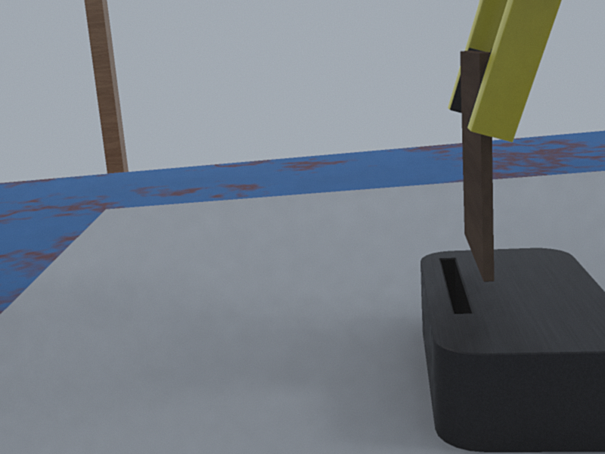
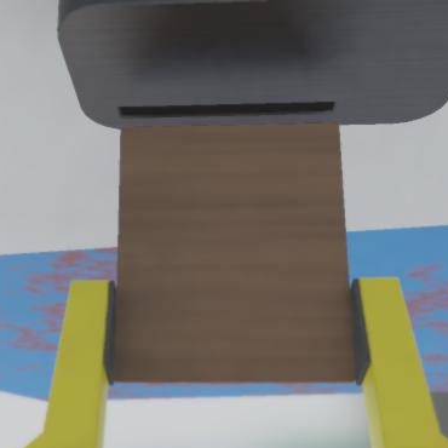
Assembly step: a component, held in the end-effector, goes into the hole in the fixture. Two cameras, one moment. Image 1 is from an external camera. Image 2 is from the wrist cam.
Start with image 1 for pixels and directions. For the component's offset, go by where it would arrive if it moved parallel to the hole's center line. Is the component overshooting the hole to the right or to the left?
right

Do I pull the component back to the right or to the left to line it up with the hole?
left
